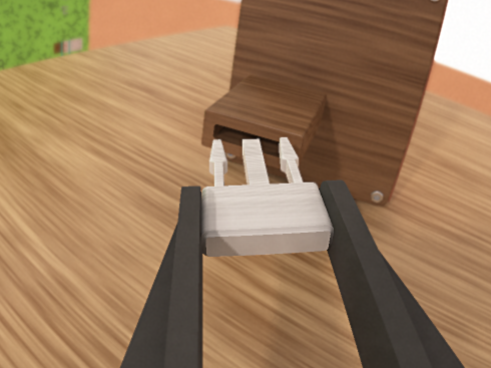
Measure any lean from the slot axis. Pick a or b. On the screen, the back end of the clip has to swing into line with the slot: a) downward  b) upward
b
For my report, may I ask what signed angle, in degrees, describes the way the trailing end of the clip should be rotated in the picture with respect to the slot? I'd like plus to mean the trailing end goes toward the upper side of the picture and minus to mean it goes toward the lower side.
+3°
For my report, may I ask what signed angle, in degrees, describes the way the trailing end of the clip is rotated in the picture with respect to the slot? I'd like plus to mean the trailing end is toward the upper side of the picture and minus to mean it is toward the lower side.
-3°
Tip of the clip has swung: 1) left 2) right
1
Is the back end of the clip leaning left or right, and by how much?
Right, 24°
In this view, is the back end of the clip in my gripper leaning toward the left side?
No
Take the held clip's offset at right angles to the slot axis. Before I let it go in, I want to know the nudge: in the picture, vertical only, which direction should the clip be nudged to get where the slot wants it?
Down
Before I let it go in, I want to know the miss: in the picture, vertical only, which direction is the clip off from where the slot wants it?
Up
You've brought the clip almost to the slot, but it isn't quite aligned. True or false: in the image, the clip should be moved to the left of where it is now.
True
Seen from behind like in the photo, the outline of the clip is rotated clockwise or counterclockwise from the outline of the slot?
counterclockwise
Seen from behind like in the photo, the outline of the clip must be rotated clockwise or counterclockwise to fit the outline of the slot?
clockwise
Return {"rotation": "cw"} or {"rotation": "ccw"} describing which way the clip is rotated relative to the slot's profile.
{"rotation": "ccw"}
